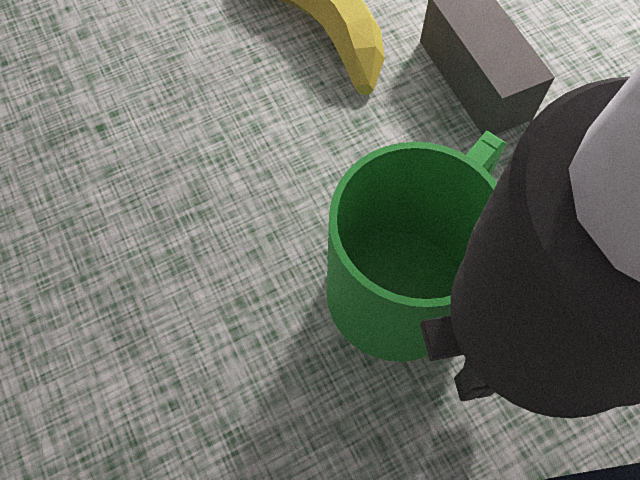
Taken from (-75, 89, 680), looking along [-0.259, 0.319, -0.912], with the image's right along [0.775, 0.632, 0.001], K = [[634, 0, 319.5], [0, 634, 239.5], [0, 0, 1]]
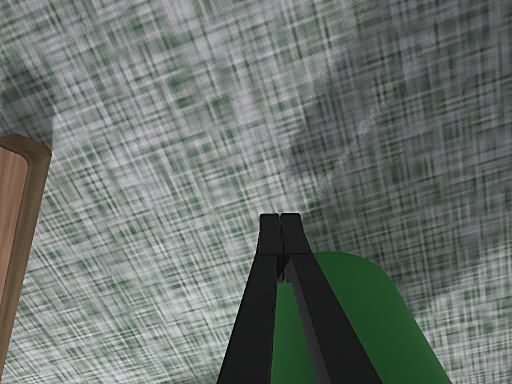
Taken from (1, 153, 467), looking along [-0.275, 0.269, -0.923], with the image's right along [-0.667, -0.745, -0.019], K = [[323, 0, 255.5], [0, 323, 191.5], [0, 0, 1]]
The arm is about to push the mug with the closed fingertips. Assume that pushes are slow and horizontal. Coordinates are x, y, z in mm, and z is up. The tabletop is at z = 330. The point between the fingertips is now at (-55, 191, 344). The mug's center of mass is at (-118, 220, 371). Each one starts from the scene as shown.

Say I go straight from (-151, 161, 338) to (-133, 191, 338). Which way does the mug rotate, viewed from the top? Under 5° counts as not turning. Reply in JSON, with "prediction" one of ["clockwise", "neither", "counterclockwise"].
{"prediction": "neither"}

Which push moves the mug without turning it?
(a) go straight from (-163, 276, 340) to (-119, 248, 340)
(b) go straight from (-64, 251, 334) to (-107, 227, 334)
(b)
